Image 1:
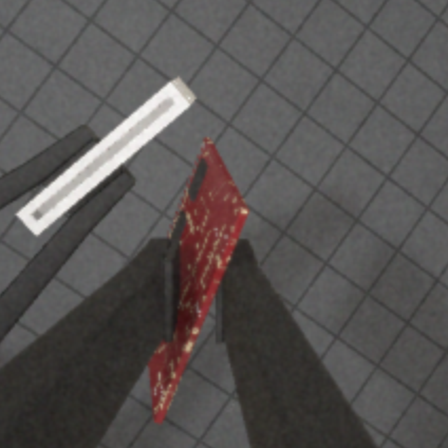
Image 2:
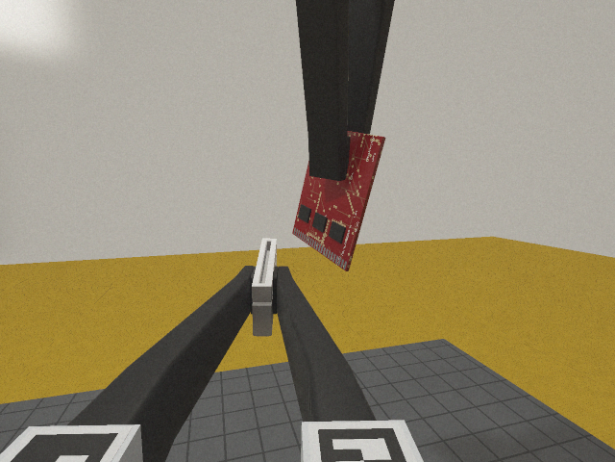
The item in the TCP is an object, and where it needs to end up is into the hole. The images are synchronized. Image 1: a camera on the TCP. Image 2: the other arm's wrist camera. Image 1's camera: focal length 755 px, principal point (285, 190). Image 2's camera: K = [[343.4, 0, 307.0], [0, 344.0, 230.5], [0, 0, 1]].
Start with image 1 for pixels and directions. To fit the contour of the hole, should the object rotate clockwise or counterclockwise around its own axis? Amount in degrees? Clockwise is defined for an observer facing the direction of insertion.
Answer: Clockwise, 28 degrees
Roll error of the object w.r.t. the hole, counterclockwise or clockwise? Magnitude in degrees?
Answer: Counterclockwise, 28 degrees
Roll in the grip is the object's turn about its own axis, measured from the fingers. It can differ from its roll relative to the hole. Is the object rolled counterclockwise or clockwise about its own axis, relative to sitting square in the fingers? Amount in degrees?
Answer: Clockwise, 21 degrees
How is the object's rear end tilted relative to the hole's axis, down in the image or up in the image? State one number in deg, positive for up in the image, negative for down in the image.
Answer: -6
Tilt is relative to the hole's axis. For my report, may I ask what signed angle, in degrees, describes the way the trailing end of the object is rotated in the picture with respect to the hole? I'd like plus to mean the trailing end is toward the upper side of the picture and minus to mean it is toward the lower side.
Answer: -6°
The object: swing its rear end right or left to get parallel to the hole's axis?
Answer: Left
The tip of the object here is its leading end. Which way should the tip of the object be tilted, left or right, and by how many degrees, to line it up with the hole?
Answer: Right, 10 degrees
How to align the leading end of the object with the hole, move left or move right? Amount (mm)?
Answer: Left, 18.6 mm
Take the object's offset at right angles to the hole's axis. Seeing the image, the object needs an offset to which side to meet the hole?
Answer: The left
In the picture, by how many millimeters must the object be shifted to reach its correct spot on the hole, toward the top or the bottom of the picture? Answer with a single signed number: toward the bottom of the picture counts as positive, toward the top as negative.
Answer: -15.6 mm
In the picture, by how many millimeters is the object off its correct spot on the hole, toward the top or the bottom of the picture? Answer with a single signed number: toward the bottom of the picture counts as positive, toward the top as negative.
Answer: +15.6 mm
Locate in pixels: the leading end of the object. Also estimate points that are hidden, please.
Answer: (175, 220)
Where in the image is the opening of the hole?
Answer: (102, 160)
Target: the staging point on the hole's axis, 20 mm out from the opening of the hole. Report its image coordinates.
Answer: (85, 174)
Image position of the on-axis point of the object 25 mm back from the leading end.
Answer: (184, 257)
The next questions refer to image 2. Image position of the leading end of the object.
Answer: (317, 250)
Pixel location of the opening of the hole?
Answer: (266, 258)
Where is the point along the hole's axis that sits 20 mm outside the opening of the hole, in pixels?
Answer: (265, 217)
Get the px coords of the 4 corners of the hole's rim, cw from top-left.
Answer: (267, 240), (271, 240), (264, 283), (259, 283)
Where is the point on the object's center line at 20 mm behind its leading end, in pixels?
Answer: (327, 210)
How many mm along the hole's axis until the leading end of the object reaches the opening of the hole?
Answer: 2.5 mm
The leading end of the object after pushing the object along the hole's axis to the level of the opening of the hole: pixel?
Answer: (316, 255)
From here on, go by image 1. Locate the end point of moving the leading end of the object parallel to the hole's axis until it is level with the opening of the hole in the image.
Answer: (176, 218)
